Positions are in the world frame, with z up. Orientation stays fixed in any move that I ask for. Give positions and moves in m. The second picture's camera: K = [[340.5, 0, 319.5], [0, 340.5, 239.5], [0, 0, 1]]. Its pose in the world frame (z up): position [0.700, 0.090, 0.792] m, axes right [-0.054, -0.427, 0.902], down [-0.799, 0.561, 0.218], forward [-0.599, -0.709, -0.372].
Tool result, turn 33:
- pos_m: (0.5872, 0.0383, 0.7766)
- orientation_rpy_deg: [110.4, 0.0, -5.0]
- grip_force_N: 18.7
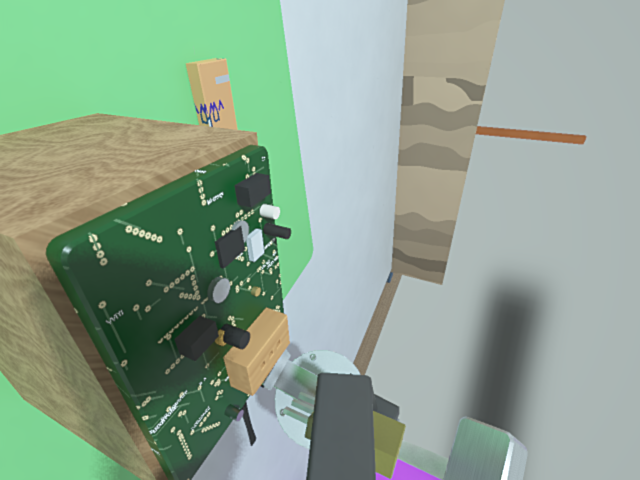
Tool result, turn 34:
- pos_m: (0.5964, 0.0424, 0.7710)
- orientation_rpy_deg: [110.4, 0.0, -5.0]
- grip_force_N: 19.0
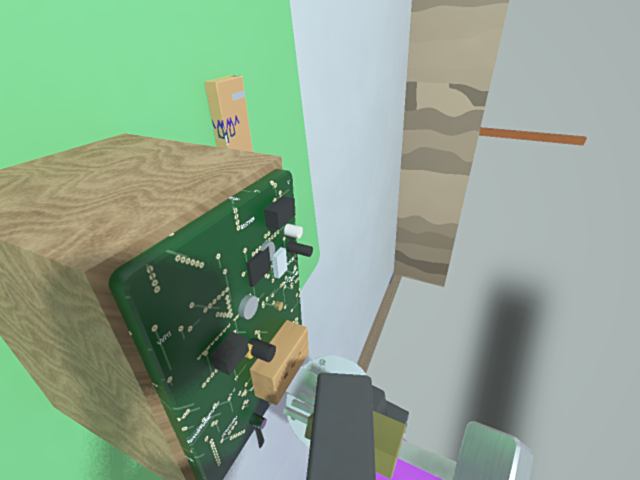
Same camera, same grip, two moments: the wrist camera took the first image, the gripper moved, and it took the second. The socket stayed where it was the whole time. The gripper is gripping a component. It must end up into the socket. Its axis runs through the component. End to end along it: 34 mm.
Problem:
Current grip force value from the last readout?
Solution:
19.0 N

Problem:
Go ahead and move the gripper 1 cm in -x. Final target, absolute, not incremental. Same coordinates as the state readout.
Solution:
(0.5864, 0.0424, 0.7710)
